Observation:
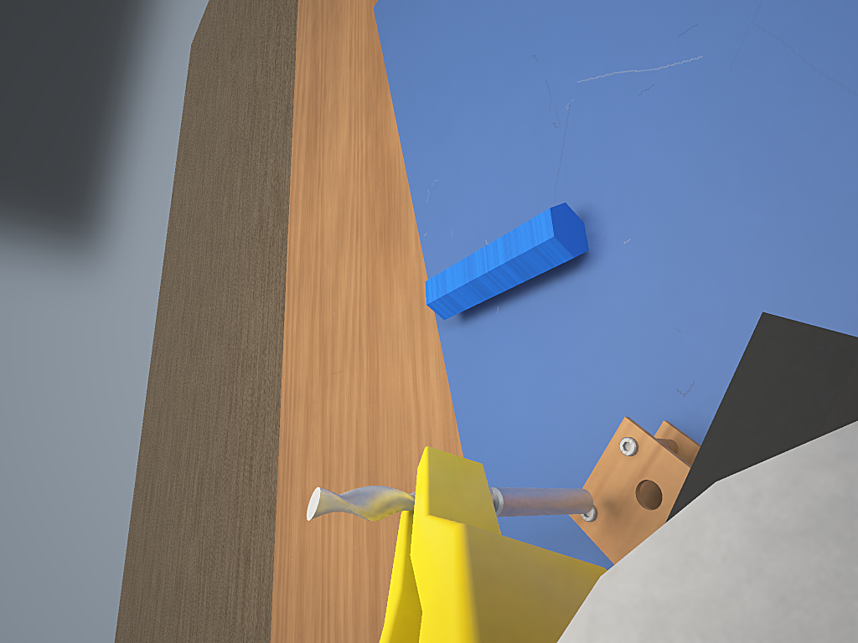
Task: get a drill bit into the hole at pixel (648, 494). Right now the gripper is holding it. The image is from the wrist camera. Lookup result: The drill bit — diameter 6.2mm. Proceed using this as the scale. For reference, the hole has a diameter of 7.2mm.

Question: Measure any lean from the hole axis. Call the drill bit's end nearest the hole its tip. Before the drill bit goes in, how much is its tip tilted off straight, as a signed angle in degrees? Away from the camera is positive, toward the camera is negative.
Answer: +3.2°

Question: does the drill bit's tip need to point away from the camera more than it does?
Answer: no

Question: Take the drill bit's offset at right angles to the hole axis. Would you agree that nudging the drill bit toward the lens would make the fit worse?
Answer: No

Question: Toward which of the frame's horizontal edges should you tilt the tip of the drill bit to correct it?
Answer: Toward the top edge
